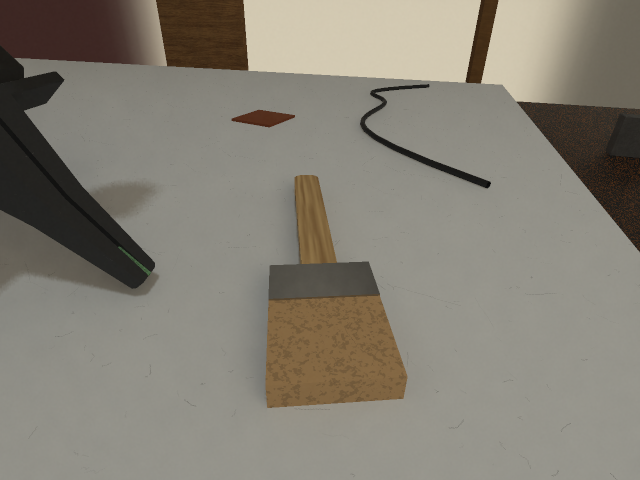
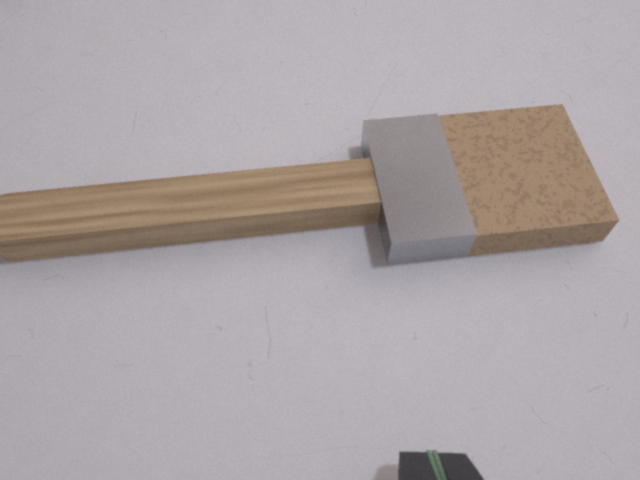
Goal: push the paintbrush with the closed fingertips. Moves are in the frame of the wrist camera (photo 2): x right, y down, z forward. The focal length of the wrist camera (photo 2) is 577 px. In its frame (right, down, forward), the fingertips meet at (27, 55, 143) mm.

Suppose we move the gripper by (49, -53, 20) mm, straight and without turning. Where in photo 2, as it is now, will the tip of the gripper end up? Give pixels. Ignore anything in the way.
(591, 247)

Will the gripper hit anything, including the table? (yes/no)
no
